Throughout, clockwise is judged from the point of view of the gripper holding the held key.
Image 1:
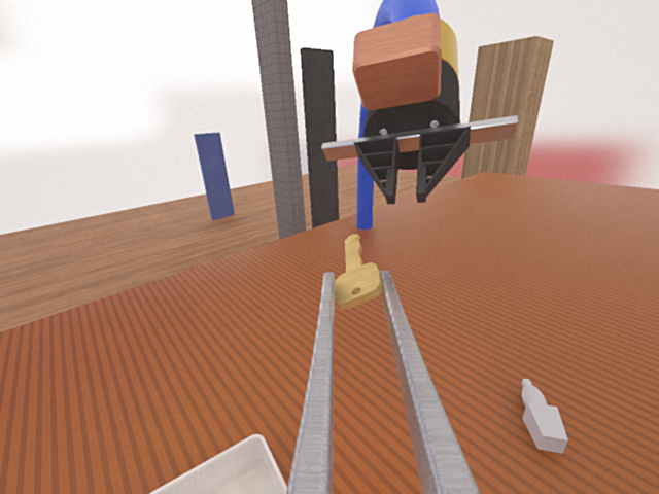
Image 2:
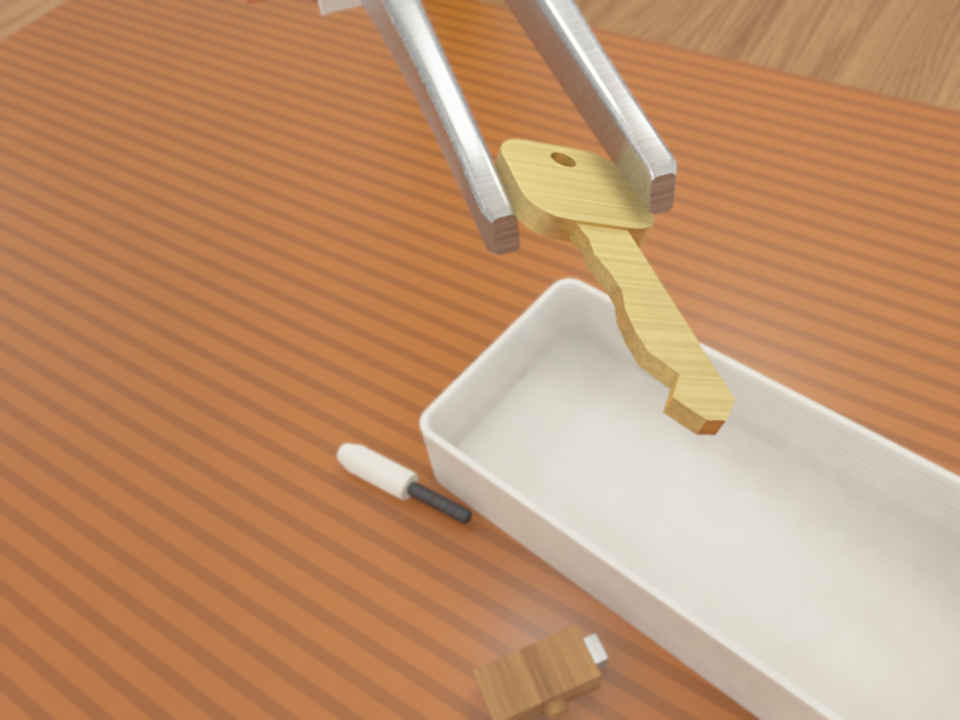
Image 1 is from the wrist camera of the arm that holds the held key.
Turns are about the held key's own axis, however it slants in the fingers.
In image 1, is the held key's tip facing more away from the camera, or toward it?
away
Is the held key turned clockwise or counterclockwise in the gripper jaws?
counterclockwise
